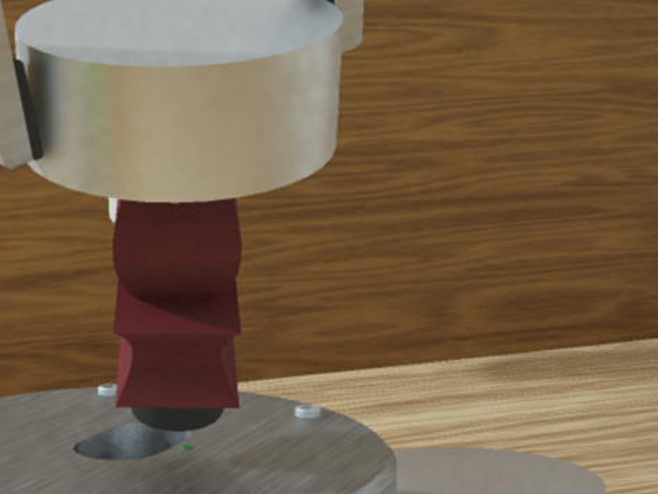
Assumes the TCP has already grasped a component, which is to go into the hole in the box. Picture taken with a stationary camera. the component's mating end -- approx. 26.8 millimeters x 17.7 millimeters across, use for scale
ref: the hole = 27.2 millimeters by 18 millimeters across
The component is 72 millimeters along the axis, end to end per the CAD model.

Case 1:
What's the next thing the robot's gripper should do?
Tilt the component's tail end 17° away from the viewer, pivoting on its leading end. Twist it 28° clockwise, as seen from its tail end. Move the component 0.009 m to the left and 0.005 m away from the viewer. Then push it straight in.
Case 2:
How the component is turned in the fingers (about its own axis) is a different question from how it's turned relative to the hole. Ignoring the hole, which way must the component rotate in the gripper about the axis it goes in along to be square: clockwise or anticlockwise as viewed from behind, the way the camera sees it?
anticlockwise
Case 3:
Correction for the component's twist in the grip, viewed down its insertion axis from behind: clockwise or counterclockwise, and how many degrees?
Counterclockwise 31°
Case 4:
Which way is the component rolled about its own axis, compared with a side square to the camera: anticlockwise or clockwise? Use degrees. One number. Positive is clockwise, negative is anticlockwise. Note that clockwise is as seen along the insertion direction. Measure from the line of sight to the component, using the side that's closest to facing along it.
0
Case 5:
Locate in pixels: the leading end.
(176, 395)
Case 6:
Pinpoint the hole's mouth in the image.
(132, 440)
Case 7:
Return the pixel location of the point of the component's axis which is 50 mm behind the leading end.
(176, 143)
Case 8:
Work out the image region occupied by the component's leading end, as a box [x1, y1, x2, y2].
[131, 363, 222, 431]
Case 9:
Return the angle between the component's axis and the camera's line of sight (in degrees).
60°
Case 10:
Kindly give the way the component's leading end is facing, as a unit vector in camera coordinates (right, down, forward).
[0.06, 0.90, 0.42]
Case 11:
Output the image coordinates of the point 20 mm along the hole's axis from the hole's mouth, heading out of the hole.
(128, 339)
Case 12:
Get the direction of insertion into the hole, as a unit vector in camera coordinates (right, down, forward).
[0.05, 0.99, 0.14]
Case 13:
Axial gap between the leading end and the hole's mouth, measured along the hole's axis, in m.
0.010 m
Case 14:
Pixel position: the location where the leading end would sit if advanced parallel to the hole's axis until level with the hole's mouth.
(178, 446)
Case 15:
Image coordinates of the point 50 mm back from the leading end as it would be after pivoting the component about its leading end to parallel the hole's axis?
(167, 128)
